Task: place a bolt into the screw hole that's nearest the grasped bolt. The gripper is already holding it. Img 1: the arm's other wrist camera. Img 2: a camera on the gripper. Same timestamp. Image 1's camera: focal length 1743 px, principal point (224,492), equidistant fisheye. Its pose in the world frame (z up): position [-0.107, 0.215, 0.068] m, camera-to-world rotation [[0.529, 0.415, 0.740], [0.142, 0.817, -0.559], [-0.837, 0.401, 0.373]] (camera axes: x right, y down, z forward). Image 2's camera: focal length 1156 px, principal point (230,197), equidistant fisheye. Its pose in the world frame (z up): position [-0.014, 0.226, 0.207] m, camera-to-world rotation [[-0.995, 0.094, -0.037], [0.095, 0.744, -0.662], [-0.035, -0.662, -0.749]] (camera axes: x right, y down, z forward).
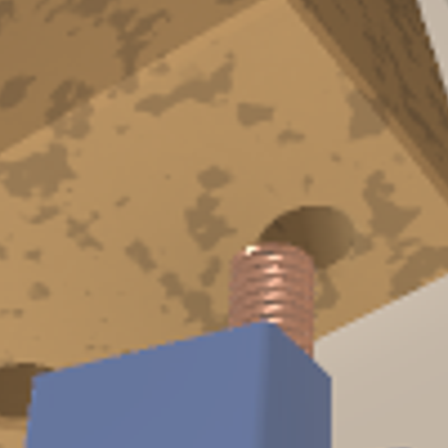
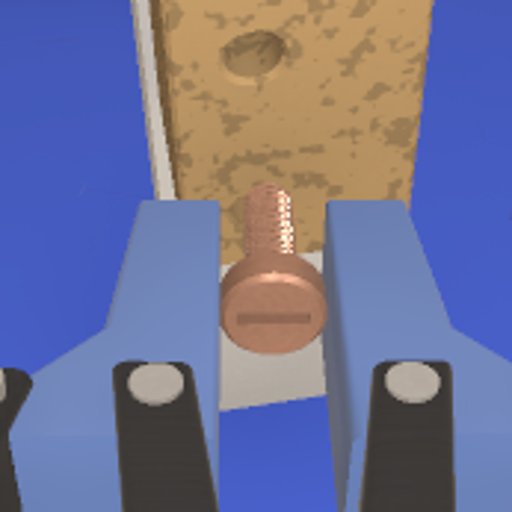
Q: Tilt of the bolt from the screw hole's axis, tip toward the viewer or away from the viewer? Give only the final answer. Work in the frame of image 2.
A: away
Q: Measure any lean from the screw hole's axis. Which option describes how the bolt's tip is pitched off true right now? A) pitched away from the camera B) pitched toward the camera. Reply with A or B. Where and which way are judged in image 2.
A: A
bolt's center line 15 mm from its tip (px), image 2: (271,279)
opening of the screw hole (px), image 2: (258,211)
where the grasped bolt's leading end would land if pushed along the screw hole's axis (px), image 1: (270,253)
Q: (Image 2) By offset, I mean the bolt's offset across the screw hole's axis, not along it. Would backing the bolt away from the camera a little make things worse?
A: No
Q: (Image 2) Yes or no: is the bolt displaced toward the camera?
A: Yes
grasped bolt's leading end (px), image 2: (268,202)
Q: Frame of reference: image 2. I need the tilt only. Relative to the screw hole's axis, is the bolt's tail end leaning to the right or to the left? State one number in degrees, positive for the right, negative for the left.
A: -6
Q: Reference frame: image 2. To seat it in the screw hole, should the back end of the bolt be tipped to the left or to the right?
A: right
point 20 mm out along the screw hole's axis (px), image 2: (288,345)
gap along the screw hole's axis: 0.9 mm
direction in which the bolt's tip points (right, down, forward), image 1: [0.03, -0.92, 0.39]
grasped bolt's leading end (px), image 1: (272,263)
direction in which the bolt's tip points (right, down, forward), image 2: [0.00, -0.56, 0.83]
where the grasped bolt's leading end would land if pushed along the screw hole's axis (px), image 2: (266,196)
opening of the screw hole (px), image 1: (311,245)
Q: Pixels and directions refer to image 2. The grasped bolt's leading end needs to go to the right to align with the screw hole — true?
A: no
